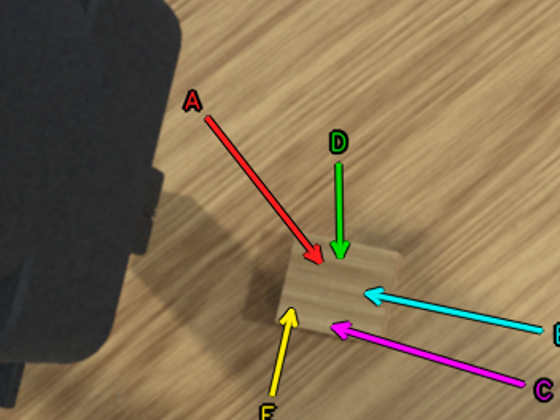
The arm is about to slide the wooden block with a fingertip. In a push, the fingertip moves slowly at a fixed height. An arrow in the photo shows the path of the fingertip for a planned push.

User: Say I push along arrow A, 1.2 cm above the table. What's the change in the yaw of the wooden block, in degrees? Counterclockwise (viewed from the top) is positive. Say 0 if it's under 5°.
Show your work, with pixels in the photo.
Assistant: The push goes from [207, 118] to [319, 260].
In the photo, it goes mostly down.
The center of mass is at [340, 288].
The push's line passes through the center of mass.
Pushing down, through the center of mass, slides it with almost no turn.
Answer: 0
